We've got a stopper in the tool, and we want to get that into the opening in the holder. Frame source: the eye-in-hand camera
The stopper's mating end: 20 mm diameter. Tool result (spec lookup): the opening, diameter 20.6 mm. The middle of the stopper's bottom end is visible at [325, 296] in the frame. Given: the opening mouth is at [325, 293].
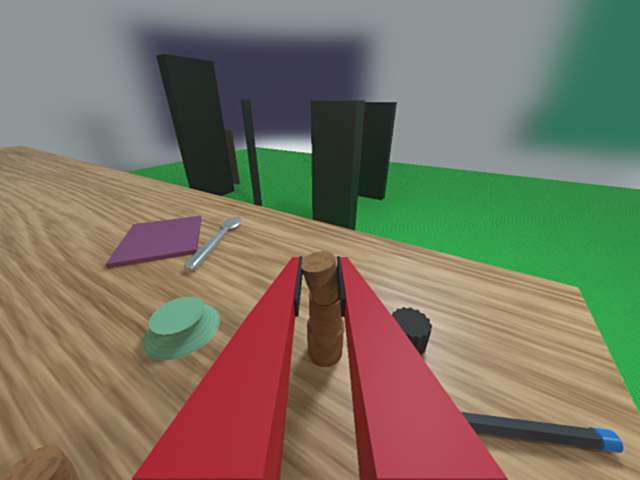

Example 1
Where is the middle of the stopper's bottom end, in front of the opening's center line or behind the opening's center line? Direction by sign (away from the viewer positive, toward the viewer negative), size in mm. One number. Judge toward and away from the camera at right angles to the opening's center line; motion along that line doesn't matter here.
-6
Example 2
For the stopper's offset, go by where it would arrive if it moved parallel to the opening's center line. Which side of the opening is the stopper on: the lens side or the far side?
the lens side
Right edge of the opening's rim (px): [341, 294]
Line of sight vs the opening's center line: 49°
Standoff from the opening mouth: 4 mm
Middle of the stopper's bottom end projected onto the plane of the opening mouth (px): [325, 300]
